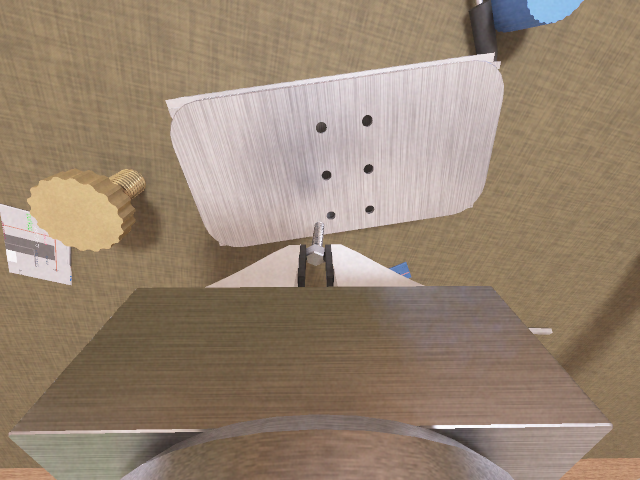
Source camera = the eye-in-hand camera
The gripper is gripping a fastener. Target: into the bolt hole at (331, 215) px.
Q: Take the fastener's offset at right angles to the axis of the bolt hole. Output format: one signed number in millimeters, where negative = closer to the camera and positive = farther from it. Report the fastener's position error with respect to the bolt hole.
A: -7.1
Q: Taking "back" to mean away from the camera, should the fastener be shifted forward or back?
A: back
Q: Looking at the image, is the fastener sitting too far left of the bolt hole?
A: Yes
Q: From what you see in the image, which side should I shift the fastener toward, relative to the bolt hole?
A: The right
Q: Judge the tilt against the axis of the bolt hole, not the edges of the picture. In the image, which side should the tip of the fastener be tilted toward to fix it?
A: Left
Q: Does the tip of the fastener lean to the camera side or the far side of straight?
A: It leans to the camera side, by 8°.
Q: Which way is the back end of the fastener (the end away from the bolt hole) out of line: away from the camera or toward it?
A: Away from the camera
